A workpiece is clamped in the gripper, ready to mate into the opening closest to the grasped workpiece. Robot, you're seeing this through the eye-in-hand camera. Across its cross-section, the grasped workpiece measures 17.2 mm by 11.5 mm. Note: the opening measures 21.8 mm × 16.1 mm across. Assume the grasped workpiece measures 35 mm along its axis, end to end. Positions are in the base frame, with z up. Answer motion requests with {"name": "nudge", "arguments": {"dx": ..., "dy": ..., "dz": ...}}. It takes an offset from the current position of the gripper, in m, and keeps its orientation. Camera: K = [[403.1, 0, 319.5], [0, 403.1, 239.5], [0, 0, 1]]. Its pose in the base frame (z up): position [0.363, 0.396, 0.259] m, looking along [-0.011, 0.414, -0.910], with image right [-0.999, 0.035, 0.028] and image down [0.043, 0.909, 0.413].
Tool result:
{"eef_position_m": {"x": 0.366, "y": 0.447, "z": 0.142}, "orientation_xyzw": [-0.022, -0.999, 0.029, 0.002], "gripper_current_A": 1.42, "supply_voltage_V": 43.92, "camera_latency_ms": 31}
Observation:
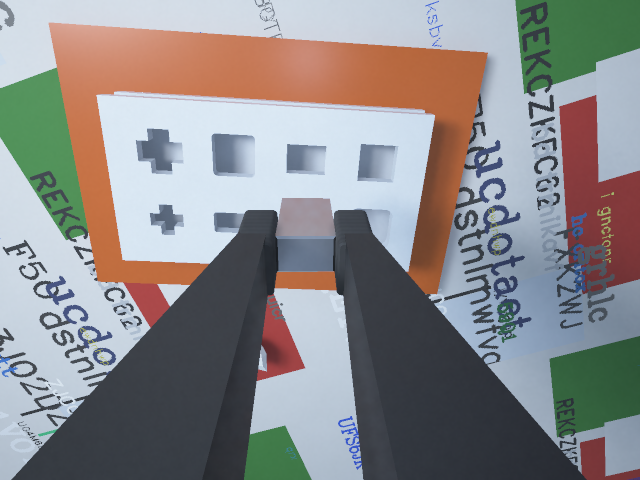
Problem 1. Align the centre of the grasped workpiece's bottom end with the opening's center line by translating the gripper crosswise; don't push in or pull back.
{"name": "nudge", "arguments": {"dx": 0.000, "dy": 0.000, "dz": 0.000}}
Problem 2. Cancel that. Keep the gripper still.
{"name": "nudge", "arguments": {"dx": 0.000, "dy": 0.000, "dz": 0.000}}
